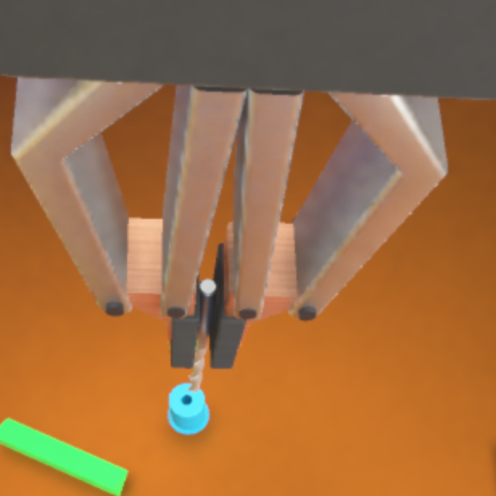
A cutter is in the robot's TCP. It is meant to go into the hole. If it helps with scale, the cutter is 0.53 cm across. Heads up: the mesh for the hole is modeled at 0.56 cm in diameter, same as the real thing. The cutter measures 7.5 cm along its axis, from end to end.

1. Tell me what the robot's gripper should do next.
Swing the cutter's top 4.7° to the left and 3.1° away from the viewer, pivoting on its leading end. Move the cutter 3.6 mm to the left and 14.7 mm away from the viewer. Then push it straight in.
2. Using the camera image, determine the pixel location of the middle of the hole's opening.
x=186, y=399
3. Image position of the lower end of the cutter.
x=193, y=389
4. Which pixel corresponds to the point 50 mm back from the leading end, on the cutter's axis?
x=201, y=331
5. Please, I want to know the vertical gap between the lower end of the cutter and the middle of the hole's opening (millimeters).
44.0 mm
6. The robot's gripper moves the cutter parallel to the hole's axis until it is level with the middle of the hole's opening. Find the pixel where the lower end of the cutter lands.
x=196, y=426
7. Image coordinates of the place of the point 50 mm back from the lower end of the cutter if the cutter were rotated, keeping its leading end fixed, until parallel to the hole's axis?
x=188, y=324
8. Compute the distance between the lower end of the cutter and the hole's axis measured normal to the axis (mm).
15.2 mm
